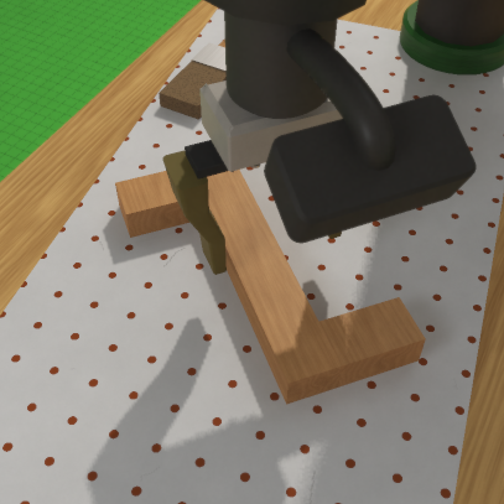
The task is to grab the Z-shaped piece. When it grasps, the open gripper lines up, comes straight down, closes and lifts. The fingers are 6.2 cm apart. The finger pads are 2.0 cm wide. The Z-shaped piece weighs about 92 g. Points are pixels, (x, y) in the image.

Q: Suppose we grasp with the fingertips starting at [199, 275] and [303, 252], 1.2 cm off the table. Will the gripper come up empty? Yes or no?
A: No
